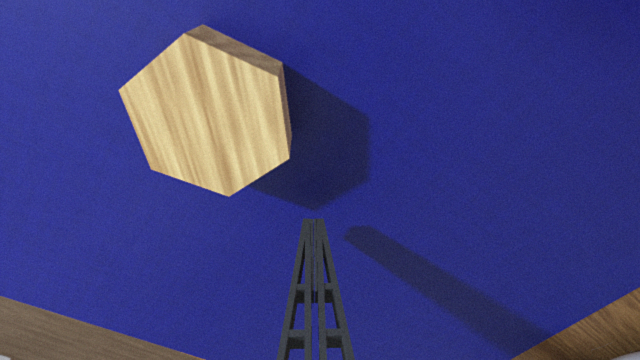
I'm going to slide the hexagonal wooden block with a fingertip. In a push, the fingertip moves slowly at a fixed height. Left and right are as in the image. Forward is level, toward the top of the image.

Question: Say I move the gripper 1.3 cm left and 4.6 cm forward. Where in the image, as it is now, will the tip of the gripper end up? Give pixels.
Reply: (270, 118)

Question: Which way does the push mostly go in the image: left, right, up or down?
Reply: up

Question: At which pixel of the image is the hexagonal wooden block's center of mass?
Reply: (216, 115)

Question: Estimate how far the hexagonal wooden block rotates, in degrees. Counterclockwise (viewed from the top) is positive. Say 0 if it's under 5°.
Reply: 27
